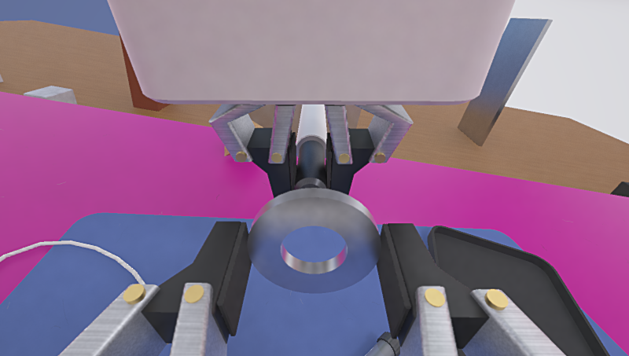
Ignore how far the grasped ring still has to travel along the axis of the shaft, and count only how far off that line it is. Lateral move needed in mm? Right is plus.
-2 mm
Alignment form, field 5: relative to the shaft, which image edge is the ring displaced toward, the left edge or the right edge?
Right edge
